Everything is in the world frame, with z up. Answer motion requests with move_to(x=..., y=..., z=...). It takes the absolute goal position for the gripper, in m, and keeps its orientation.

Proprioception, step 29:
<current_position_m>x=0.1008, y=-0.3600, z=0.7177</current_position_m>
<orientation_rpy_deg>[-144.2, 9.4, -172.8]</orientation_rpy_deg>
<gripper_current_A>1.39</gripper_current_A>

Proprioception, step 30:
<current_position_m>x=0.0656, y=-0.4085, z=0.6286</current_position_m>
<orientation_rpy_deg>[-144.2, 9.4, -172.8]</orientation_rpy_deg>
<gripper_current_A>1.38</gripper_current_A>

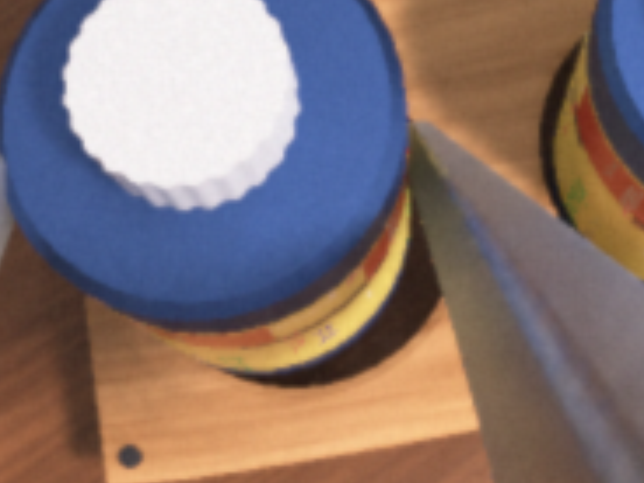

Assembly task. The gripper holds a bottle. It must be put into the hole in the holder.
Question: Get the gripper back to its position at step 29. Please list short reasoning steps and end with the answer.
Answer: Now at x=0.0656, y=-0.4085, z=0.6286
Move by x=0.0352, y=0.0485, z=0.0891
x: 0.0656 + 0.0352 = 0.1008
y: -0.4085 + 0.0485 = -0.3600
z: 0.6286 + 0.0891 = 0.7177
Final answer: move_to(x=0.1008, y=-0.3600, z=0.7177)
